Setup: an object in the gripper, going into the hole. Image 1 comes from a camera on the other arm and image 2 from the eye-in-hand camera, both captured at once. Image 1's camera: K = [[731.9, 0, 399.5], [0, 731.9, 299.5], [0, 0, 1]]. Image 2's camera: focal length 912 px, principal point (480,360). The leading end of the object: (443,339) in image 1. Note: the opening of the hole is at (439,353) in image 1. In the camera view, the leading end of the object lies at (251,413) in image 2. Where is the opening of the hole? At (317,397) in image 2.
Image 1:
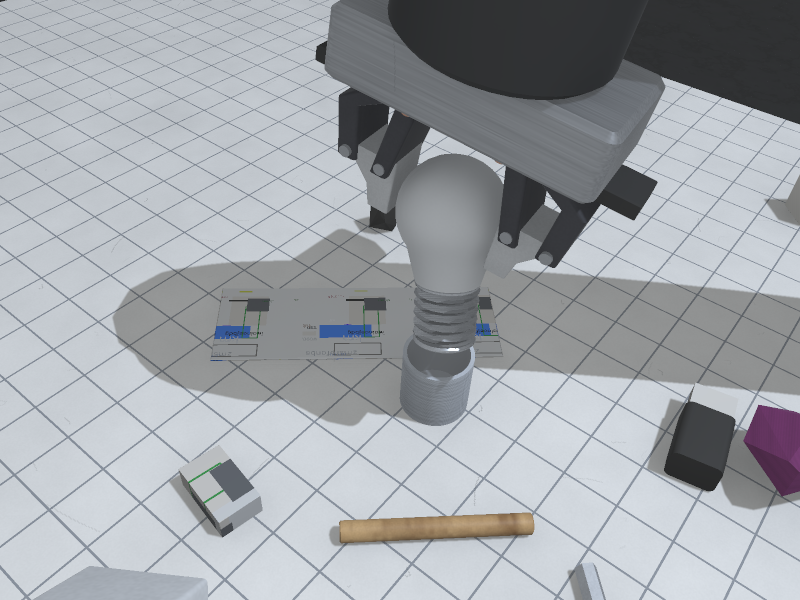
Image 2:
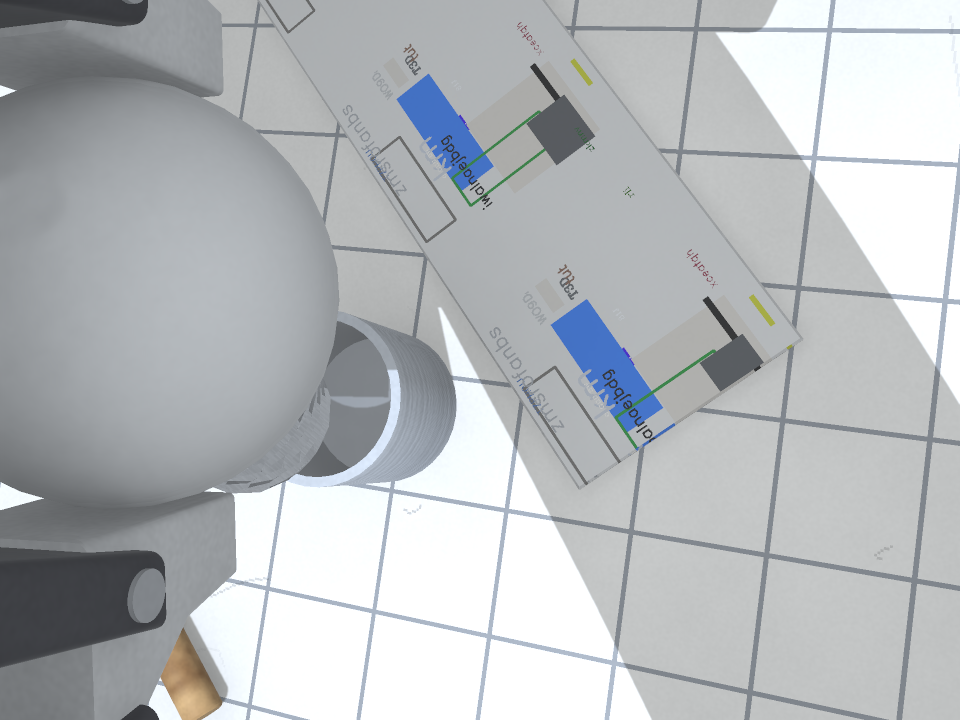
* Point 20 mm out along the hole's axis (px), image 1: (443,319)
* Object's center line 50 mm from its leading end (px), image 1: (451,220)
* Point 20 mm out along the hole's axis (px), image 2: (256,389)
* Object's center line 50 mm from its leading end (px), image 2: (138,307)
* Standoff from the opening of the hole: 13.9 mm
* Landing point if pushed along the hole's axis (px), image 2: (293,416)
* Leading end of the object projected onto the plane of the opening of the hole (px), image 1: (440,362)

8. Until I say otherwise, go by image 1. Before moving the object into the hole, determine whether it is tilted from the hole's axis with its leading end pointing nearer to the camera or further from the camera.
Nearer

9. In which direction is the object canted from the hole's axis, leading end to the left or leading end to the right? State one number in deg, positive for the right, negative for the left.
3

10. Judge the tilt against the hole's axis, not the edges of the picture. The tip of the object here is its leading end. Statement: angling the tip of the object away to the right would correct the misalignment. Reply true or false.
false

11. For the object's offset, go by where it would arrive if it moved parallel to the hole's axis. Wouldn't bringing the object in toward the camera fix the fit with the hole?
No

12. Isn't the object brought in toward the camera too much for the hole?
Yes

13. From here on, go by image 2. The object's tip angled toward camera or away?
away

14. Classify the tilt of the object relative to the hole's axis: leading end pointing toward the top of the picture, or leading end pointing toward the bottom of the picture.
Down

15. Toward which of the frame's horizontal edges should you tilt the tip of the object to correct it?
Toward the top edge
